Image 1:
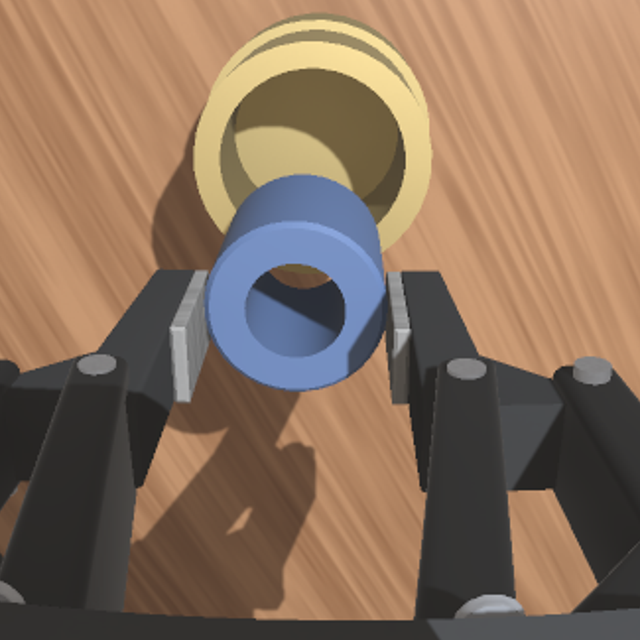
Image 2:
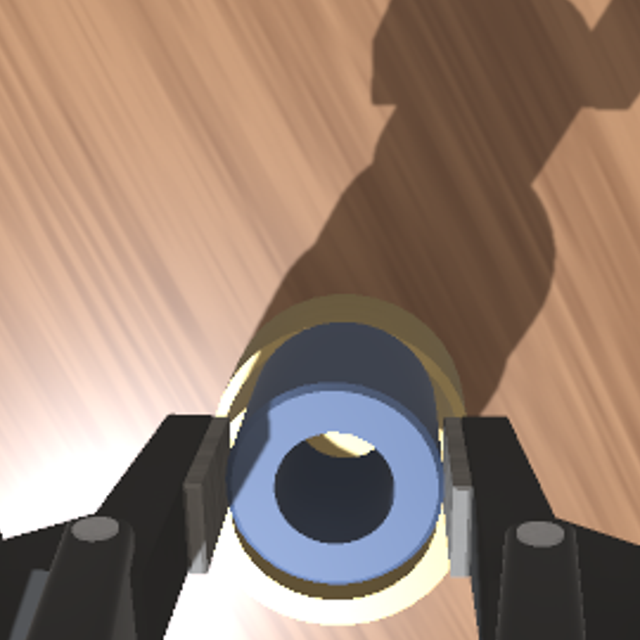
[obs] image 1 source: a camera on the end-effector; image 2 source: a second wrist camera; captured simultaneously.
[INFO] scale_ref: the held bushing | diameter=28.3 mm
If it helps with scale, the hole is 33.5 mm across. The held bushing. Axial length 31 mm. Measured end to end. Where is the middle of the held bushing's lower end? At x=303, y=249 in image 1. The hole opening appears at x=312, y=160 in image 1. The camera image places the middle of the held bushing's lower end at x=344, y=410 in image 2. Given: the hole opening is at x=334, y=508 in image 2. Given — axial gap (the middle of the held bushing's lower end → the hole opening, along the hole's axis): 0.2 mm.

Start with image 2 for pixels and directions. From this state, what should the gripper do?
Shift the held bushing 17 mm farther from the camera. Then guide it straight in.
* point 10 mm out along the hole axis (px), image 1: x=310, y=174
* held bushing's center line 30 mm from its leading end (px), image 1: x=295, y=310
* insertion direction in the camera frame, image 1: [0.00, -0.29, 0.96]
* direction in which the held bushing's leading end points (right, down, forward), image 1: [0.00, -0.29, 0.96]
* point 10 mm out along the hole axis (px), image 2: x=331, y=535
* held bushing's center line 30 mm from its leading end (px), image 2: x=334, y=487
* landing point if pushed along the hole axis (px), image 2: x=344, y=410
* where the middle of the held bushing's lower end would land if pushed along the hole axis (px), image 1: x=303, y=248
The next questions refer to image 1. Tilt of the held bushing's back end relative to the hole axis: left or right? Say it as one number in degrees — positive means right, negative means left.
0
